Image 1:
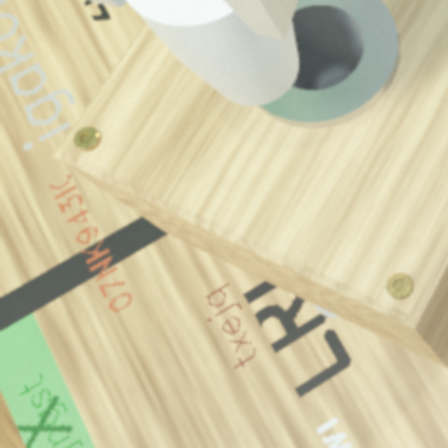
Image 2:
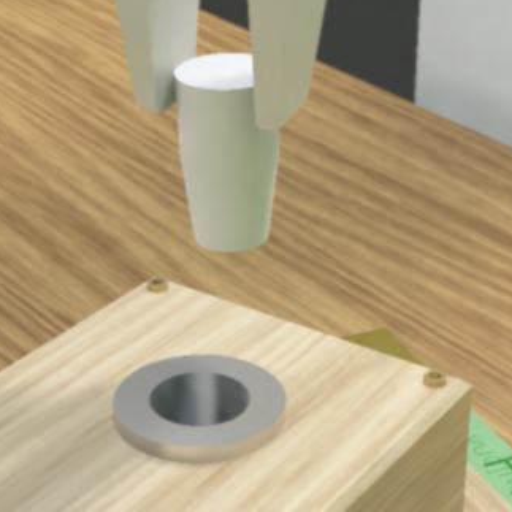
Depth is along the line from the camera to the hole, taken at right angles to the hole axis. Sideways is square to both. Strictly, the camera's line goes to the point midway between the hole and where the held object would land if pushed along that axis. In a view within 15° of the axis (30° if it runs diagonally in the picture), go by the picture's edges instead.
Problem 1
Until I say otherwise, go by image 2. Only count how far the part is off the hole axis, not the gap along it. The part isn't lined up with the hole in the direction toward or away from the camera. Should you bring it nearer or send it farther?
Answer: Nearer

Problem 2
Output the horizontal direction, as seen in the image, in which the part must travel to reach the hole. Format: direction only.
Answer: left

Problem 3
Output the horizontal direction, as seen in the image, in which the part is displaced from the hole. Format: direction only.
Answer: right

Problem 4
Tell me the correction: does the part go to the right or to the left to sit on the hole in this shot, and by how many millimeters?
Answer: To the left, 6 millimeters

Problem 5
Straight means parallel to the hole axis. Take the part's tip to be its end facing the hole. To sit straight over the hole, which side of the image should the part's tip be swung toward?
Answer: Left
